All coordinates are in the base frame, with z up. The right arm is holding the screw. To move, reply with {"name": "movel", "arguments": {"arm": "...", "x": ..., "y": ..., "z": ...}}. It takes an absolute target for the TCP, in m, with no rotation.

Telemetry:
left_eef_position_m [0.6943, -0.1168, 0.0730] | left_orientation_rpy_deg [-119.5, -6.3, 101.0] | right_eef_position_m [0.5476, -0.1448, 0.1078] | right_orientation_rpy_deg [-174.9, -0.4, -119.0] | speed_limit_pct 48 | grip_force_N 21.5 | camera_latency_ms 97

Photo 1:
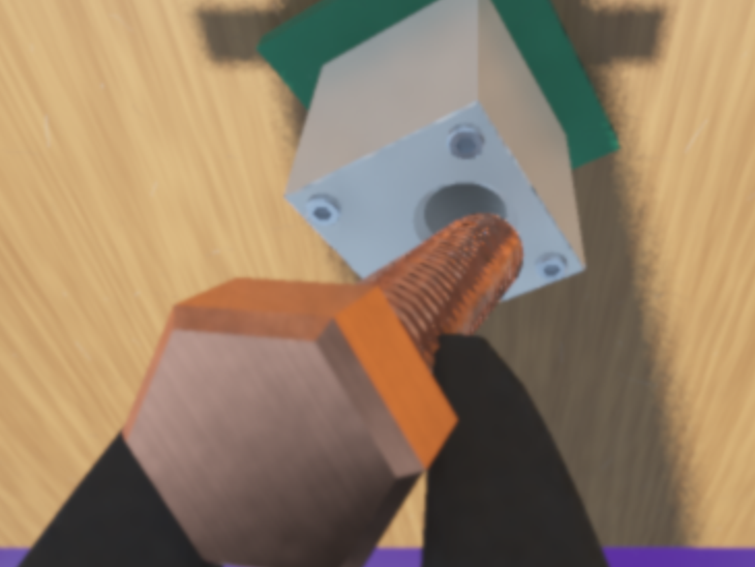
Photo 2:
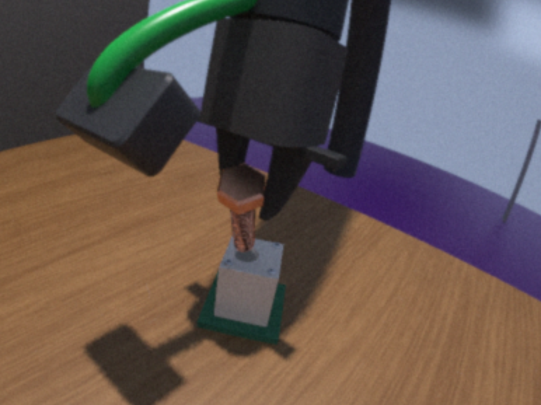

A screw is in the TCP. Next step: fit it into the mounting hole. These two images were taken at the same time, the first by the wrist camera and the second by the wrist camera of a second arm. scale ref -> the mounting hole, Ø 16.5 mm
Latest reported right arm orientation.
[-174.9, -0.4, -119.0]

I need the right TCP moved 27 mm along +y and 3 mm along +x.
{"name": "movel", "arguments": {"arm": "right", "x": 0.5506, "y": -0.1178, "z": 0.1078}}
